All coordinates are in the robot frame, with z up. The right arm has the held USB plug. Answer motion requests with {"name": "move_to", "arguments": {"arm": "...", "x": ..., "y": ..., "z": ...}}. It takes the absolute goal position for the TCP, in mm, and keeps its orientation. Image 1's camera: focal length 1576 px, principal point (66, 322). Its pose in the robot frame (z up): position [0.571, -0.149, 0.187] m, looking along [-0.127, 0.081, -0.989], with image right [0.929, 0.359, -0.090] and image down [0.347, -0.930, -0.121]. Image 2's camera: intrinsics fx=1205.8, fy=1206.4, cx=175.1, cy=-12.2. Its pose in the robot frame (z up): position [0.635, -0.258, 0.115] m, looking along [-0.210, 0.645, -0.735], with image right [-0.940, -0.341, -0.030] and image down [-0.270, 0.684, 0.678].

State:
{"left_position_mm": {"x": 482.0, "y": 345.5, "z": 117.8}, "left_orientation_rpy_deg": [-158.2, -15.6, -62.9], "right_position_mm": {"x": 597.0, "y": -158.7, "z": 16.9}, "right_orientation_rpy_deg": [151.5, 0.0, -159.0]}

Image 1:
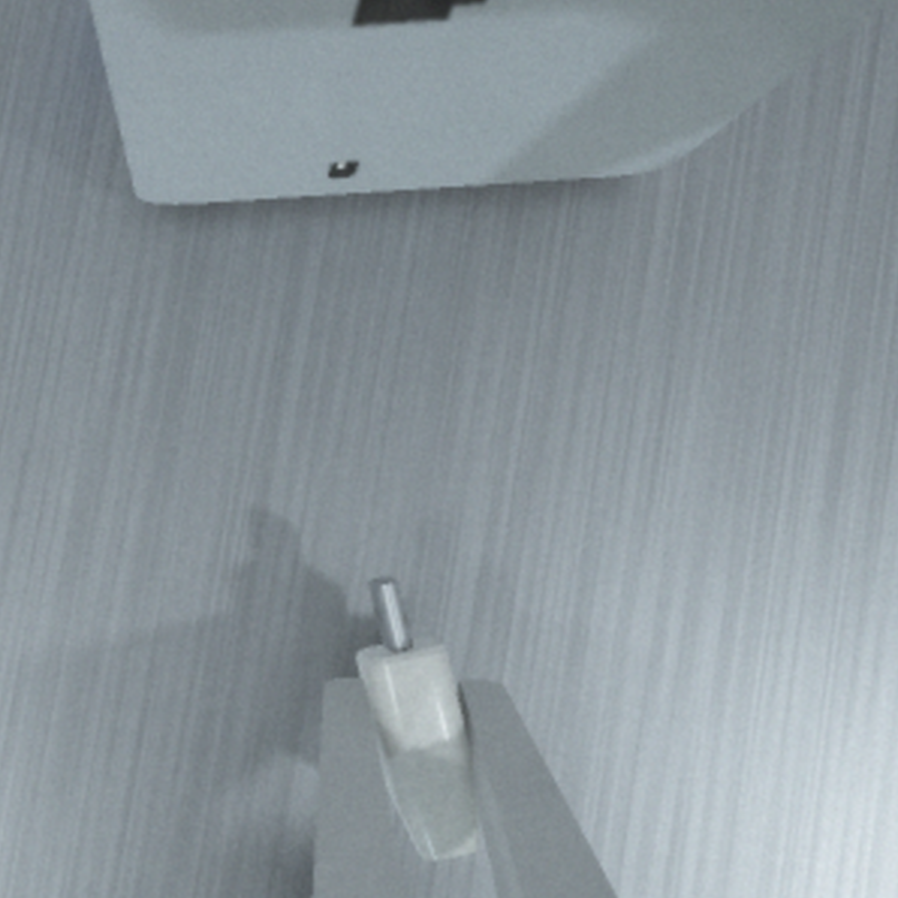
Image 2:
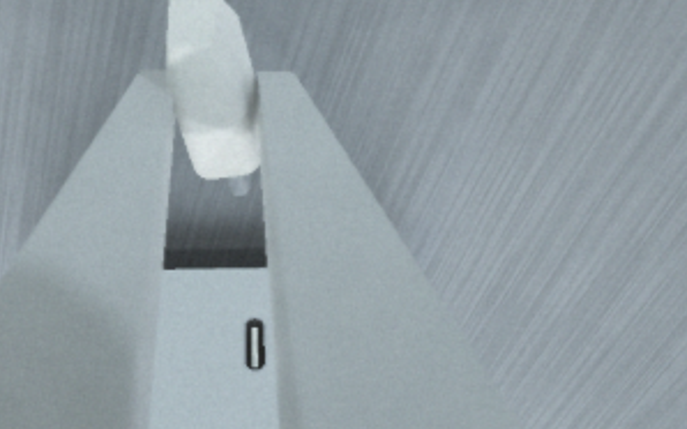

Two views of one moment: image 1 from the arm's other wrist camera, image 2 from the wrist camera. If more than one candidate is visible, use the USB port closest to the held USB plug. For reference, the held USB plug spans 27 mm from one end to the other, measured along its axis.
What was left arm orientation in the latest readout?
[-158.2, -15.6, -62.9]

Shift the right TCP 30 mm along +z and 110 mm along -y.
{"name": "move_to", "arguments": {"arm": "right", "x": 597.0, "y": -268.7, "z": 46.9}}
